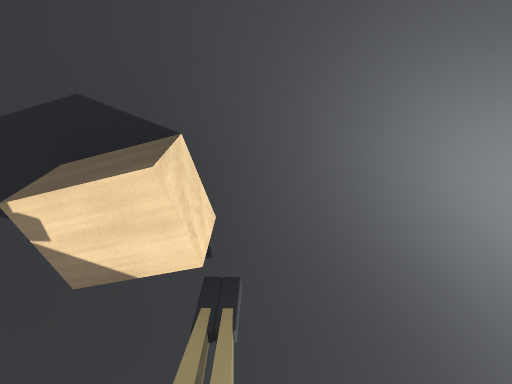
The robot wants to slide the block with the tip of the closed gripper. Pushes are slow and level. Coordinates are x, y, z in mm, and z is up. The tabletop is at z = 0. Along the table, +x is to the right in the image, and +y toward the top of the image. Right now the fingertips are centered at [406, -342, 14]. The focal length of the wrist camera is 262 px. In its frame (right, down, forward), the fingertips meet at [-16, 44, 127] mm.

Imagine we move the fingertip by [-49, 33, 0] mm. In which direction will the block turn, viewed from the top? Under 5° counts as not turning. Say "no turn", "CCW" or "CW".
CW
